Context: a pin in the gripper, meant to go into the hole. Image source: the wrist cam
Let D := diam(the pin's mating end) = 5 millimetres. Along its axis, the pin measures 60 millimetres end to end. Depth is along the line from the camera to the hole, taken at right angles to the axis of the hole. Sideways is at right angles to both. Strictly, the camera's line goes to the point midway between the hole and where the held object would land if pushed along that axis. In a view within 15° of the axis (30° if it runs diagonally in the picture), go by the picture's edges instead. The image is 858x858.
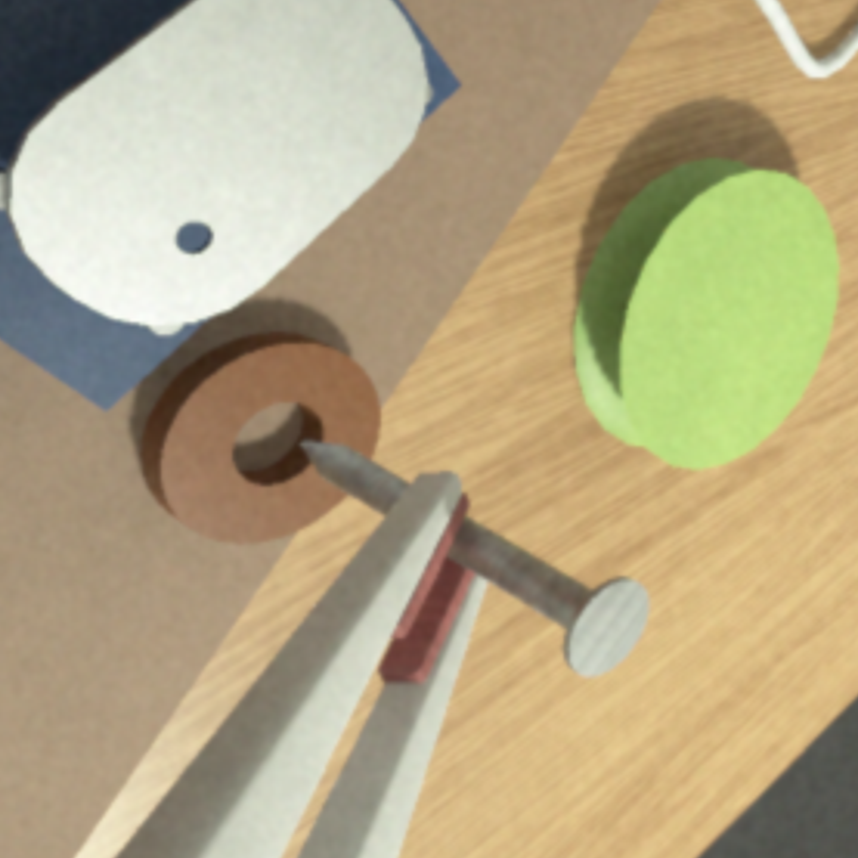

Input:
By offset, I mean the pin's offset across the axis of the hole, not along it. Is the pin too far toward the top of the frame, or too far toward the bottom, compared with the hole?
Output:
Too far toward the bottom

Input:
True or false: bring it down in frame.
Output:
False
